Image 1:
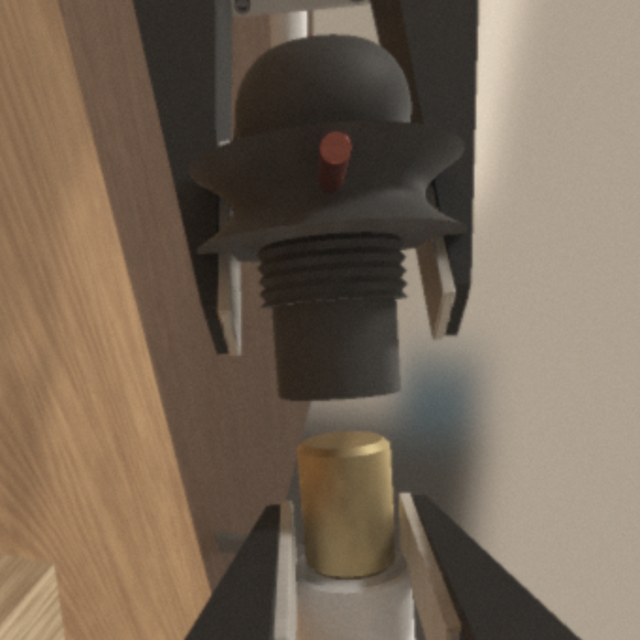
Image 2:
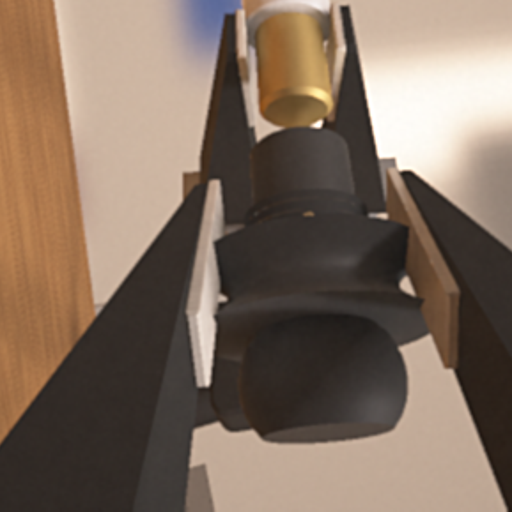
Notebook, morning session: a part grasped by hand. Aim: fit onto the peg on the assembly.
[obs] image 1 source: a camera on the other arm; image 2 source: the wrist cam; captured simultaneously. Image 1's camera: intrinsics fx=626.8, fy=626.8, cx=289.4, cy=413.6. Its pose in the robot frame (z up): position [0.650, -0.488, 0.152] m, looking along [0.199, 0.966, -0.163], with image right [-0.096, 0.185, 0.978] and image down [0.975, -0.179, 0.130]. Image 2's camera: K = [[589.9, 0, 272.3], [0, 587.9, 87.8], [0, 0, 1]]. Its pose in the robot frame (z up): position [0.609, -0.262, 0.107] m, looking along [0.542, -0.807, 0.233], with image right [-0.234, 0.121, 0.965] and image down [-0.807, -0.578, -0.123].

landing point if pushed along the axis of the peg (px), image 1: (342, 442)

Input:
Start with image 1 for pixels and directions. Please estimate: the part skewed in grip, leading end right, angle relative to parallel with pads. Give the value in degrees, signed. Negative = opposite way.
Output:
0
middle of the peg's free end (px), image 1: (342, 439)
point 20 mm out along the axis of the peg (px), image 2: (303, 191)
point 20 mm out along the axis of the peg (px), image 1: (335, 331)

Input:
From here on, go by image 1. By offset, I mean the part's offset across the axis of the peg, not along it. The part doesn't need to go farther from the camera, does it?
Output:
Yes, it does.

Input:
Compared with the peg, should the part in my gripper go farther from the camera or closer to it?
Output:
It should go farther from the camera.

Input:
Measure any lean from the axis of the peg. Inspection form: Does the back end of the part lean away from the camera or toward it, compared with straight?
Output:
The back end leans 2° away from the camera.
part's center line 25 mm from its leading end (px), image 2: (309, 259)
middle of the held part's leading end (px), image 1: (339, 393)
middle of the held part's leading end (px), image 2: (298, 152)

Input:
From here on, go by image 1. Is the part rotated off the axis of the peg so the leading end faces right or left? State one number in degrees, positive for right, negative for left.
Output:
0
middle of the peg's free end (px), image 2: (296, 112)
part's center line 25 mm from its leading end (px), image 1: (330, 251)
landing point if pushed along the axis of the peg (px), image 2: (295, 118)

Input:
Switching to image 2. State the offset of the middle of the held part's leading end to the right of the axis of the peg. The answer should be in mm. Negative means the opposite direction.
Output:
-0.3

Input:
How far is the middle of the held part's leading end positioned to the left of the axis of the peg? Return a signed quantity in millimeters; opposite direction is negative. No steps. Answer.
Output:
0.3
